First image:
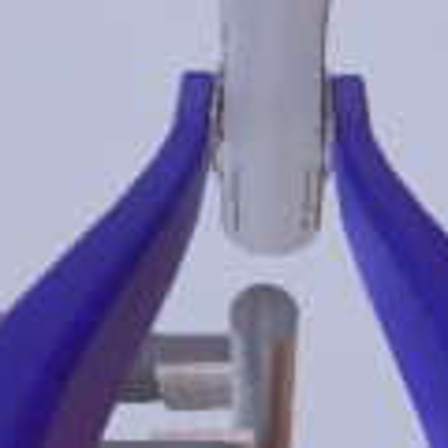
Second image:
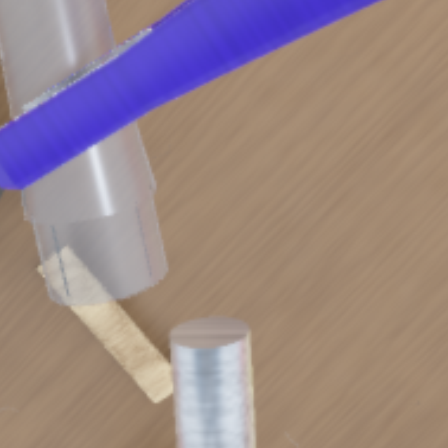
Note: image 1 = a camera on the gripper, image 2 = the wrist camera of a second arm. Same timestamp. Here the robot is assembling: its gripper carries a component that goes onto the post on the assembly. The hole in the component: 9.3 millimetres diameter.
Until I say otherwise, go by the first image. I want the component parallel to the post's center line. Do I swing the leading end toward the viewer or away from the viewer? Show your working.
Leading end at (270, 217)
30 mm back along its center line: (273, 47)
If it were straight, that would be at (273, 73)
The difference has a component of 27.3 px away from the viewer
At about 6.95 px/mm, that's 27.3 / 6.95 = 3.9 mm
Its rear end leans asin(3.9 / 30) = 7° that way, so its leading end points toward the viewer
=> away
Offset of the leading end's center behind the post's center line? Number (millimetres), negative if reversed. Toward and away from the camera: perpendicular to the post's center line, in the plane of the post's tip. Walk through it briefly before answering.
The first image: leading end at (270, 217), post at (264, 313)
The second image: leading end at (109, 283), post at (209, 332)
Let g be the gap along the axis, d the offset away from the first image's camera, and s the offset to the right in the first image
s ≈ 0.6 mm
In the first image it looks 12.3 mm out along the axis: 0.47 g + 0.88 d = 12.3
In the second image it looks 6.3 mm out along the axis: 0.92 g + 0.08 d + 0.38 s = 6.3
Solving: g = 5.6 mm, d = 11.0 mm
=> +11.0
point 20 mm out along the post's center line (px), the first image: (265, 231)
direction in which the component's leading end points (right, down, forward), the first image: [-0.05, 0.69, 0.72]
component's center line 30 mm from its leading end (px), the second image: (51, 19)
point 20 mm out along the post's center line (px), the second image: (198, 159)
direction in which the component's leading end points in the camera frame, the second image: [0.15, 0.96, 0.23]
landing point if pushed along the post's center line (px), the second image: (113, 331)
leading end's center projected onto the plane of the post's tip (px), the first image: (270, 240)
